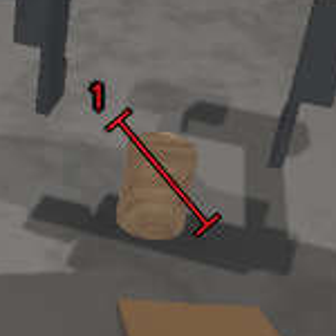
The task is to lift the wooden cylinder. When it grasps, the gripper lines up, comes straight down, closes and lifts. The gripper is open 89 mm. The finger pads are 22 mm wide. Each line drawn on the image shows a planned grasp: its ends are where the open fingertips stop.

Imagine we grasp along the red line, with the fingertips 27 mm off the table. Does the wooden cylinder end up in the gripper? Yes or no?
Yes
